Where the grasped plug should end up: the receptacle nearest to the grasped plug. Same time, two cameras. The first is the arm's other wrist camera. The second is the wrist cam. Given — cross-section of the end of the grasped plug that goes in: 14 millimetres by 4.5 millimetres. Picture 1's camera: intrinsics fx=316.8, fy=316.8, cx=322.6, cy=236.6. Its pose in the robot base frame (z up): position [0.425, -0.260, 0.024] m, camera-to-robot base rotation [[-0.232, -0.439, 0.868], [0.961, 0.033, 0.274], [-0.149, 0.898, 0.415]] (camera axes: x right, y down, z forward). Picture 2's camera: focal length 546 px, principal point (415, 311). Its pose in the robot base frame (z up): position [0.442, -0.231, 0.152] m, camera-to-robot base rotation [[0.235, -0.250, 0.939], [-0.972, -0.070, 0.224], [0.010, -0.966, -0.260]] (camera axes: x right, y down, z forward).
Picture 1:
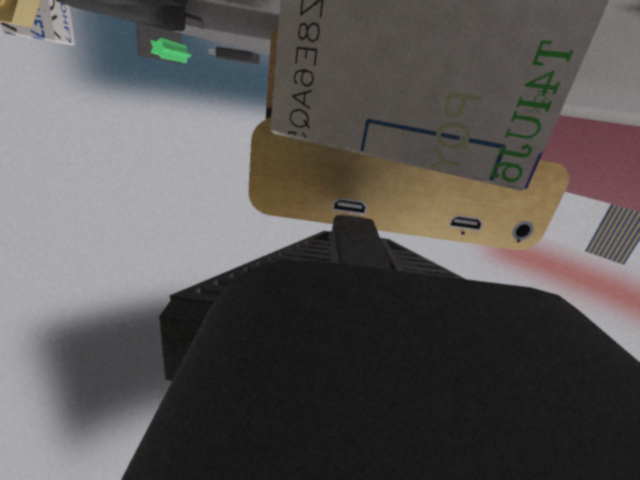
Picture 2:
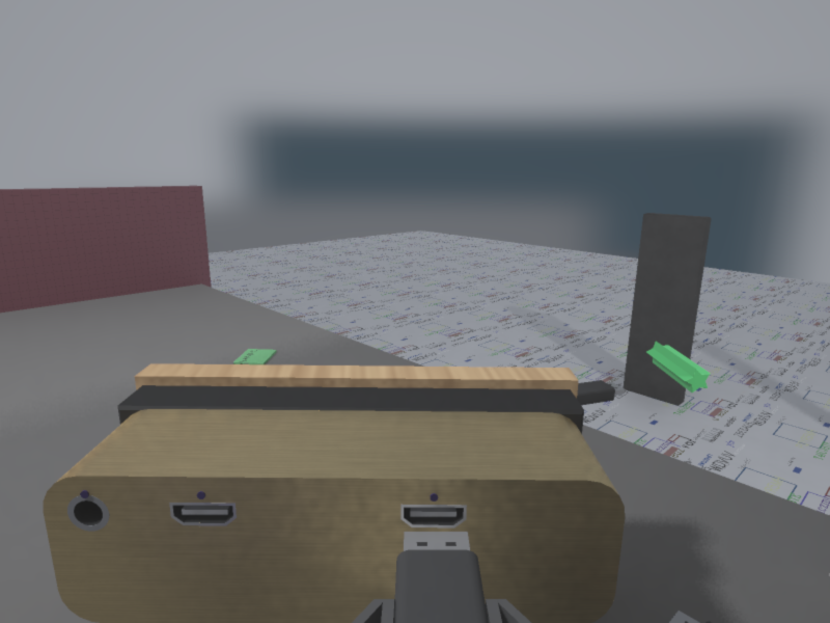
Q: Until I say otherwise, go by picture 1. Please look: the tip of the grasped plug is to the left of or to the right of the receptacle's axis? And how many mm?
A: 0.9 mm left
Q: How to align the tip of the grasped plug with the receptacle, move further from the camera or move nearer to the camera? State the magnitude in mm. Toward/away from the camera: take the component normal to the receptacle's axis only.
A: 1.9 mm nearer
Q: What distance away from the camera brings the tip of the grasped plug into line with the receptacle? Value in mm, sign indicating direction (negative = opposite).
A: -1.9
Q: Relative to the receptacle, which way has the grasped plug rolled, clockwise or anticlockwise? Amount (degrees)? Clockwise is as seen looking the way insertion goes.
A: 1 degree anticlockwise
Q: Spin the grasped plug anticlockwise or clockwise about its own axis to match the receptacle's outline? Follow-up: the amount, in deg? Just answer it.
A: 1 degree clockwise
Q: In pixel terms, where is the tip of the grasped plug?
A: (350, 219)
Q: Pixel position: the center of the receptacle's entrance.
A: (349, 206)
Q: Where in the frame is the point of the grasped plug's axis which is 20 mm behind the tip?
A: (355, 239)
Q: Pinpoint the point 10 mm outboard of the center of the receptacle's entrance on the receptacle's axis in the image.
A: (351, 213)
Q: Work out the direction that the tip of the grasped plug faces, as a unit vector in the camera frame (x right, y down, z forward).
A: [0.00, -0.42, 0.91]
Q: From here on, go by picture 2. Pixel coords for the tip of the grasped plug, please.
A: (435, 539)
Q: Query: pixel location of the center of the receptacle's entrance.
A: (433, 516)
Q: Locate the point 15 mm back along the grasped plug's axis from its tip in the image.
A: (438, 590)
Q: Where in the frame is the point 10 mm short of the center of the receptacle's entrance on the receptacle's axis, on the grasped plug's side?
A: (434, 543)
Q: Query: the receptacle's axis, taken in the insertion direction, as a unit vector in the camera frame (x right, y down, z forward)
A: [0.00, -0.26, 0.97]
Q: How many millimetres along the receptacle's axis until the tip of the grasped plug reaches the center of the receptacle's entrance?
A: 11.4 mm
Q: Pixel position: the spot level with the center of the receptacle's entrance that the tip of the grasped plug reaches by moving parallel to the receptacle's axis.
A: (433, 508)
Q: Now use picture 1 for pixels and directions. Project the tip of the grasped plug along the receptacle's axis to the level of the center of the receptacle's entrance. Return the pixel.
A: (348, 210)
